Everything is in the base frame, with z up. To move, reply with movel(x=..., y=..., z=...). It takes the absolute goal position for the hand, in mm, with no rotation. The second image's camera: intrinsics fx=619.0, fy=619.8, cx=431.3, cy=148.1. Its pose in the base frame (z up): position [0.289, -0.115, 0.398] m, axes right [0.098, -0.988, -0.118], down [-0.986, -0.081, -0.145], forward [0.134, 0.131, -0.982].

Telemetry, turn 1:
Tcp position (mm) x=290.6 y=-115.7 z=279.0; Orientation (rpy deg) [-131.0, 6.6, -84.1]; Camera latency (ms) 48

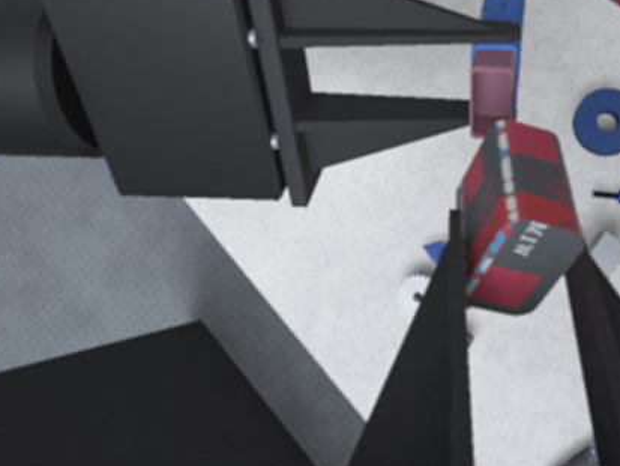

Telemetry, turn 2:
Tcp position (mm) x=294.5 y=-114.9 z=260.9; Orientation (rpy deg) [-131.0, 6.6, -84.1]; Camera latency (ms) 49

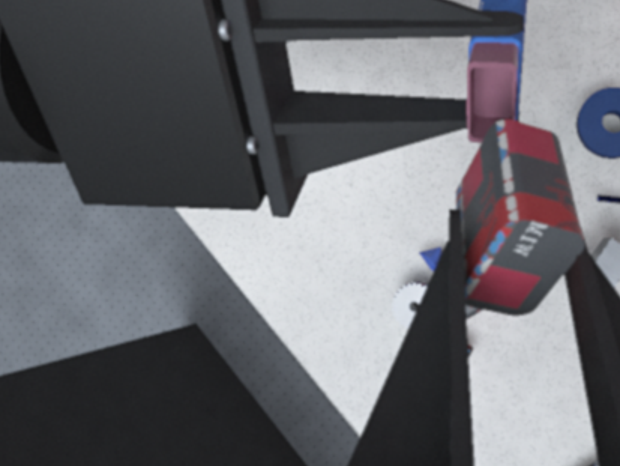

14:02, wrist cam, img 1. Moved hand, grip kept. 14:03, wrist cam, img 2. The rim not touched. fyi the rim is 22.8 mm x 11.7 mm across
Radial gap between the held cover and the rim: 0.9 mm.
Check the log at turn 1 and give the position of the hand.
x=290.6 y=-115.7 z=279.0
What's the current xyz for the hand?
x=294.5 y=-114.9 z=260.9
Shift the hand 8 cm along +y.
movel(x=294.5, y=-34.9, z=260.9)
